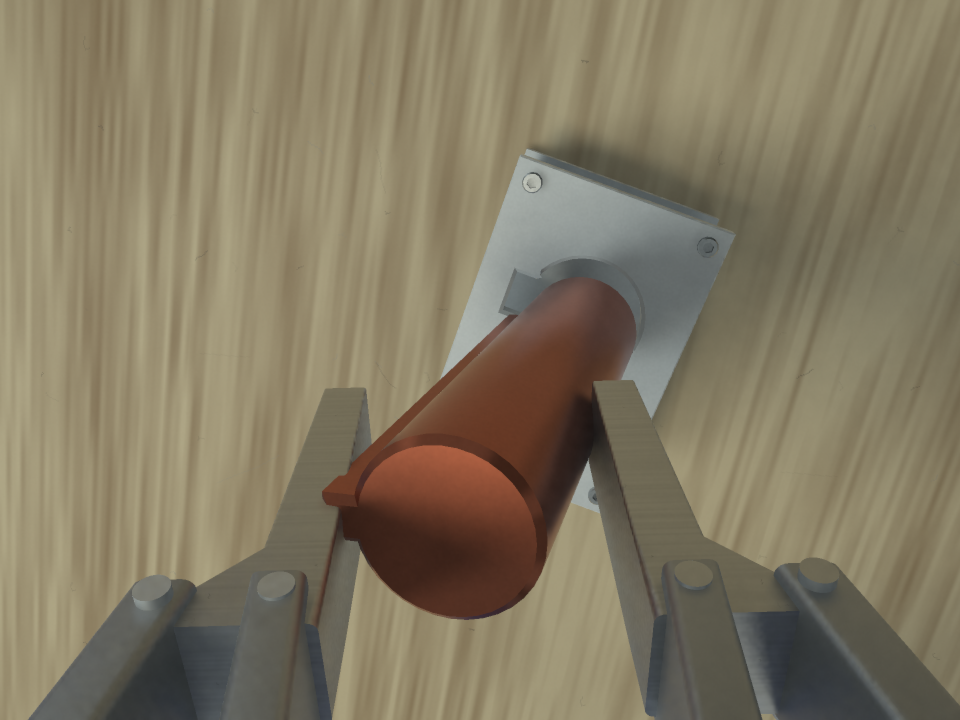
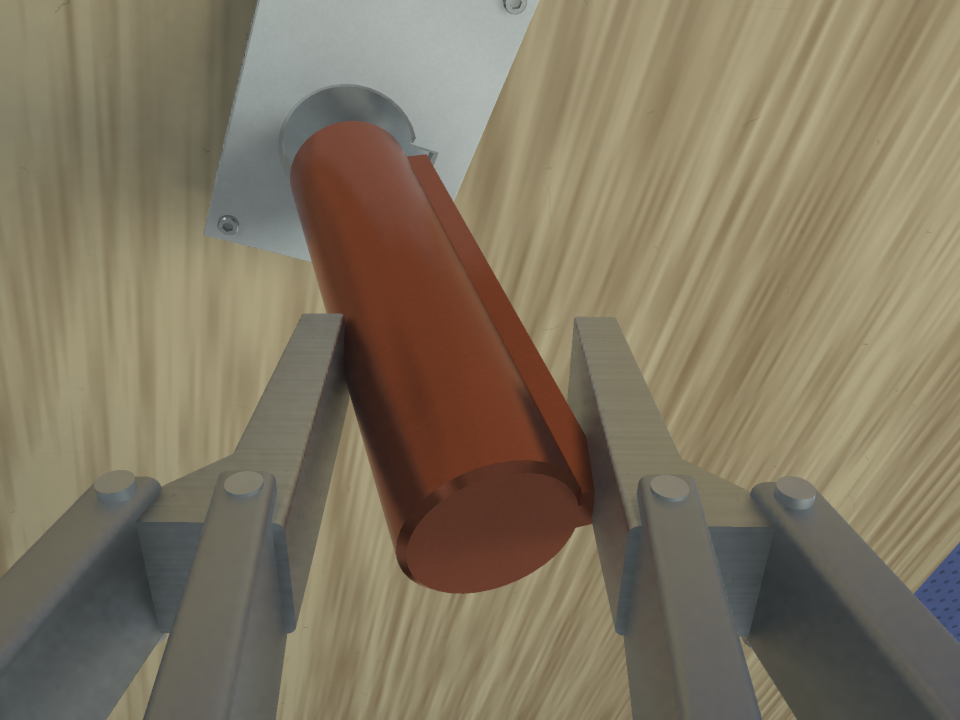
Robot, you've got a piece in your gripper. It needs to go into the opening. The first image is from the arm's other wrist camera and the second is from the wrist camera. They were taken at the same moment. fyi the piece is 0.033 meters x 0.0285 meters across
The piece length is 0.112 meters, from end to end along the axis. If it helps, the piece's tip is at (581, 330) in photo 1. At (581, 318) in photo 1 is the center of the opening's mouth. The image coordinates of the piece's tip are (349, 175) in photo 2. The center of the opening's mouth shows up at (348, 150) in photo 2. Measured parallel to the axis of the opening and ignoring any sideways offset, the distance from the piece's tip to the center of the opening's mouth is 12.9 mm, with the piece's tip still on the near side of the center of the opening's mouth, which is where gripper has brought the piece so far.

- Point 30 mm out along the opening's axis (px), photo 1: (581, 348)
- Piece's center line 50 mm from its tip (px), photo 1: (539, 391)
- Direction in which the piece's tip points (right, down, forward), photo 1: [0.29, -0.28, 0.92]
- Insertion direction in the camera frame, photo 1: [0.12, -0.29, 0.95]
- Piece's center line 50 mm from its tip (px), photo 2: (396, 293)
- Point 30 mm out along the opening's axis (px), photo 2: (350, 211)
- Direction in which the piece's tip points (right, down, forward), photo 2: [-0.29, -0.62, 0.73]
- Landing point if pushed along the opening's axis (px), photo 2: (348, 150)
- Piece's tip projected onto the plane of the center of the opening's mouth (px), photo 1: (581, 318)
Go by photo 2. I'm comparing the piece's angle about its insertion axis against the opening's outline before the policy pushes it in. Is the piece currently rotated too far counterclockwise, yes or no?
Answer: Yes.
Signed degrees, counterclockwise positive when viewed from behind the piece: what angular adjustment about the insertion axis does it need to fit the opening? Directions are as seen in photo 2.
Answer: -21
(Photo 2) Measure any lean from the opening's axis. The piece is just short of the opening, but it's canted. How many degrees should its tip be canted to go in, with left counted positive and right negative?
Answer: -10°
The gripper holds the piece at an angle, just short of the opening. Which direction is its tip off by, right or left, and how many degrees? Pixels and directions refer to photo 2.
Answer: Left, 10 degrees
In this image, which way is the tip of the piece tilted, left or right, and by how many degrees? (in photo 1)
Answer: Right, 10 degrees
